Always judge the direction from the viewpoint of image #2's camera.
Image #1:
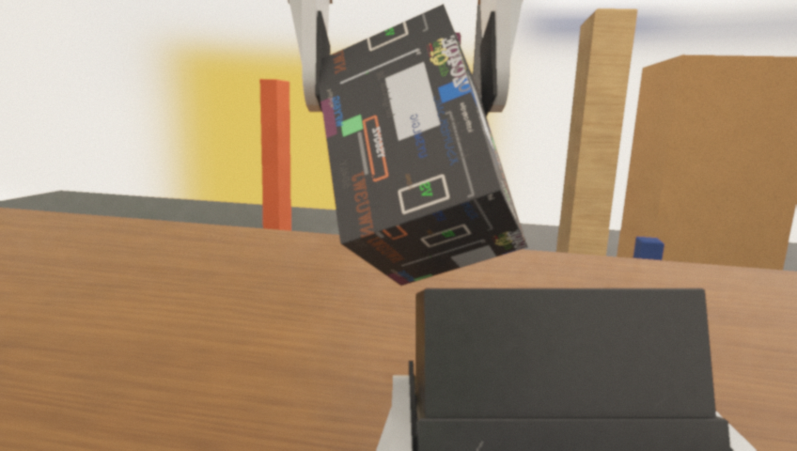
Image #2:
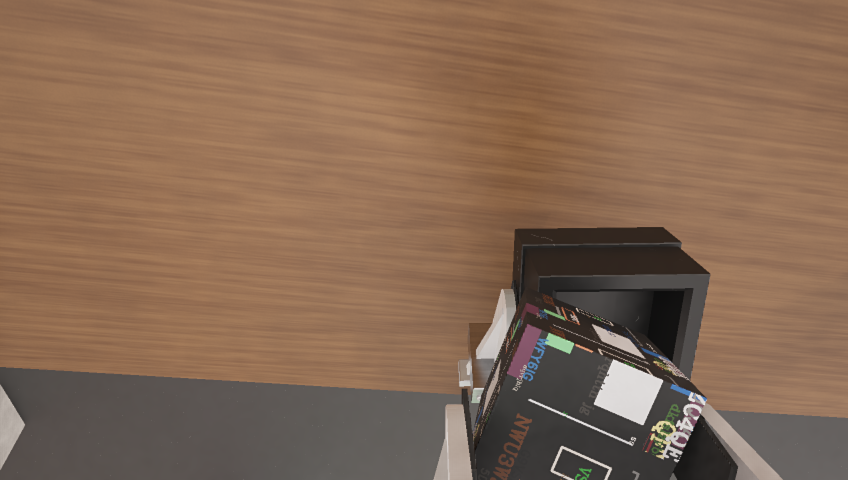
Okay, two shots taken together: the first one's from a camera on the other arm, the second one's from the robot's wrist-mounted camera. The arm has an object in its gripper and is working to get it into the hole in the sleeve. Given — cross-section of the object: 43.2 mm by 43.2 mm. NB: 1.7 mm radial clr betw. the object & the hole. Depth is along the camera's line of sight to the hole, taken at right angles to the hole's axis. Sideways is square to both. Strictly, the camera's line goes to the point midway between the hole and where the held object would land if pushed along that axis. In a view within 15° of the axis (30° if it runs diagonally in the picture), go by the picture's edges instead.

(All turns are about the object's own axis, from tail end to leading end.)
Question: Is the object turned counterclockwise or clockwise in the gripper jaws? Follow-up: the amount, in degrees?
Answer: Clockwise, 22 deg
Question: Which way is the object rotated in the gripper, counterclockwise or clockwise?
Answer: Clockwise
